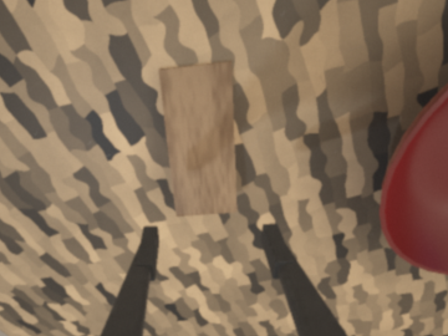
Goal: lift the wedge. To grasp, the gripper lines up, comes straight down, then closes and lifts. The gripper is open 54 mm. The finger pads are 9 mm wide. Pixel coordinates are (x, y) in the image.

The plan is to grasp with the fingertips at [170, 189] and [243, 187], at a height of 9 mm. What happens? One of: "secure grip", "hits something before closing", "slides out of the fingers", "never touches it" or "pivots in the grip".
secure grip
